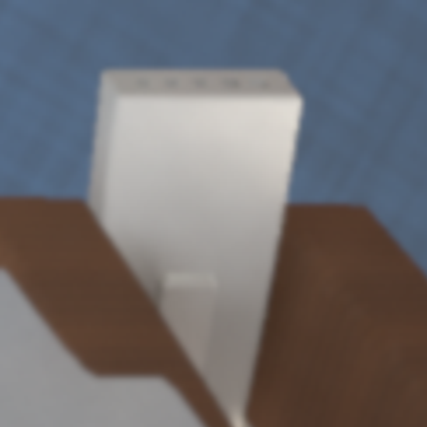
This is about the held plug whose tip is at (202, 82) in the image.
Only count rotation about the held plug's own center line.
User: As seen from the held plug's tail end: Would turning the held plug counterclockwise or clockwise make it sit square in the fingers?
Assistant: Clockwise
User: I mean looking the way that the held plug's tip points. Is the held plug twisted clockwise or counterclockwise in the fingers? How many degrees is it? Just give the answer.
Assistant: Counterclockwise, 8°
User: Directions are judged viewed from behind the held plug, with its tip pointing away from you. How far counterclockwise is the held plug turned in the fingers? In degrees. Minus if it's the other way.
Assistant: 8
